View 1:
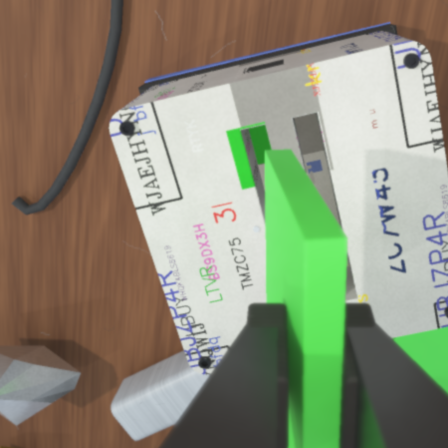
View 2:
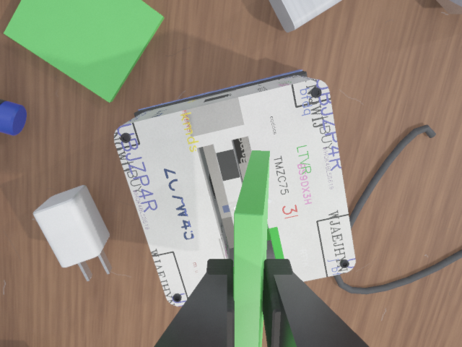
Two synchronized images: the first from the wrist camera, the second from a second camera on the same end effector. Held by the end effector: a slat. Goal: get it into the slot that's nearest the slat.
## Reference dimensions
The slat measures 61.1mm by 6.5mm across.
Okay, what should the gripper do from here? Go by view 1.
Swing the slat's tail end 8° left, pivoting on its leading end. Roll it 13° counterclockwise, as seen from its tail end. Then guide it straight in.
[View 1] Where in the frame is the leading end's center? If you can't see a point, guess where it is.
(278,262)
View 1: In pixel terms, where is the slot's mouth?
(277,224)
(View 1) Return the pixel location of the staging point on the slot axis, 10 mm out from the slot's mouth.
(277,238)
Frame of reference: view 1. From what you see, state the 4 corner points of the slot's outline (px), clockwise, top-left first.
(240,130), (265,124), (311,308), (289,313)
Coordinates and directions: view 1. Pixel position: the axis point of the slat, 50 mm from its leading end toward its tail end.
(317,393)
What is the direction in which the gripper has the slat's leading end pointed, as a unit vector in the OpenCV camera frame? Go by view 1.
[-0.14, -0.28, 0.95]
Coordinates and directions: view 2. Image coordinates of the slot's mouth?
(254,203)
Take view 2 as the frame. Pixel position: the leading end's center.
(258,226)
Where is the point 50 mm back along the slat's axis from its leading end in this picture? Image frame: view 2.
(247,316)
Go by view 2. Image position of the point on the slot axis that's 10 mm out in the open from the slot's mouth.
(256,212)
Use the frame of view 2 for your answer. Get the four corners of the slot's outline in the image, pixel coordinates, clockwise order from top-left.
(231,140), (247,136), (276,261), (260,264)
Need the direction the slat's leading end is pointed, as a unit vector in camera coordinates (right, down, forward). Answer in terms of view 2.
[0.14, -0.30, 0.94]
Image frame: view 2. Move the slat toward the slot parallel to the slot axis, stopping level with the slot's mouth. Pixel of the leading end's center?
(254,203)
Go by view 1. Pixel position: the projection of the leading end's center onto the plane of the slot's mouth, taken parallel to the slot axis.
(277,225)
